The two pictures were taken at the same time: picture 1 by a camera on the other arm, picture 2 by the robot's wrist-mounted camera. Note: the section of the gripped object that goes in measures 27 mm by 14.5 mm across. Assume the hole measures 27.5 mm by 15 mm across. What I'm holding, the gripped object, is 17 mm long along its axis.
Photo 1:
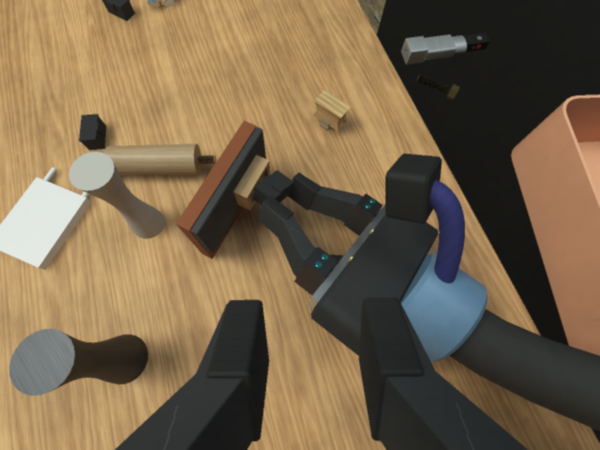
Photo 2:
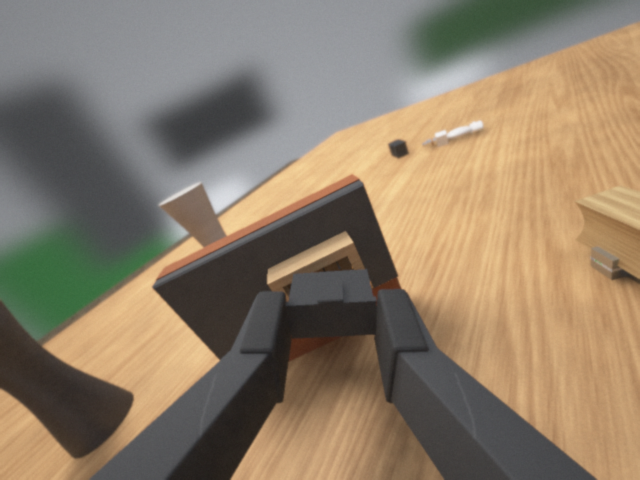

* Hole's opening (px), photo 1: [259, 185]
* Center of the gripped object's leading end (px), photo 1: [264, 184]
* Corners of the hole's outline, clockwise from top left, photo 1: [267, 167], [268, 176], [252, 204], [250, 195]
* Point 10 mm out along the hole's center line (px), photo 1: [270, 191]
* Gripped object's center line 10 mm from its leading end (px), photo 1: [274, 191]
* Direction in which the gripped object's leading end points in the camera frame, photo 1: [-0.79, -0.59, 0.18]
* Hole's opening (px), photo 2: [322, 286]
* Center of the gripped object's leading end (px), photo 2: [331, 286]
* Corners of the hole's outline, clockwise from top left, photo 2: [282, 287], [347, 255], [360, 284], [299, 314]
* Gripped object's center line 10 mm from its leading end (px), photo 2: [331, 304]
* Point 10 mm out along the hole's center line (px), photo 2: [327, 301]
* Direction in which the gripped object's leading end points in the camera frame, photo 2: [0.02, -0.49, 0.87]
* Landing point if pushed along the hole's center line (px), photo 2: [329, 282]
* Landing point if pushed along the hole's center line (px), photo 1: [261, 182]
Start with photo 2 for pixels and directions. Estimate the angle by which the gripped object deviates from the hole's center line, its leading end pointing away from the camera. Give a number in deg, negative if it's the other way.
-2
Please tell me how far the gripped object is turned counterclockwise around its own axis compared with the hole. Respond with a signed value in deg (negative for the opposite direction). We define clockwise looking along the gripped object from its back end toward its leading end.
-19
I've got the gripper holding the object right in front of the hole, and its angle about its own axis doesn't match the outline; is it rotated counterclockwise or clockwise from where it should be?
It's rotated 19° clockwise from where it should be.
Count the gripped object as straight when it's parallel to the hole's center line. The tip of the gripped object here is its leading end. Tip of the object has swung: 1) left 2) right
2
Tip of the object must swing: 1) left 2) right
1
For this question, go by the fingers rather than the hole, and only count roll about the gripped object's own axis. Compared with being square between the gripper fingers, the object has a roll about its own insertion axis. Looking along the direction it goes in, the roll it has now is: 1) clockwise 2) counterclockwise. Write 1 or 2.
2
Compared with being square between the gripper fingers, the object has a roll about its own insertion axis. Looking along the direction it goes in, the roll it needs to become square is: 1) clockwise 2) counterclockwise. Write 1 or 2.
1
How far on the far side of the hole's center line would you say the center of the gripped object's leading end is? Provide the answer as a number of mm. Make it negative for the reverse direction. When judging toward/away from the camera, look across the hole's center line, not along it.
-0.7
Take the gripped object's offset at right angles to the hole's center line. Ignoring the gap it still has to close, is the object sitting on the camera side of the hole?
Yes
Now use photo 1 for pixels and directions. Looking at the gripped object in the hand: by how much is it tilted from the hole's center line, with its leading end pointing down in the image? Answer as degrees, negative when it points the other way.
-11
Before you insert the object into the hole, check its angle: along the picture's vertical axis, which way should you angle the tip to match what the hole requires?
Down
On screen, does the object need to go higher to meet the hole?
No
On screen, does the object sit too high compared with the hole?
Yes
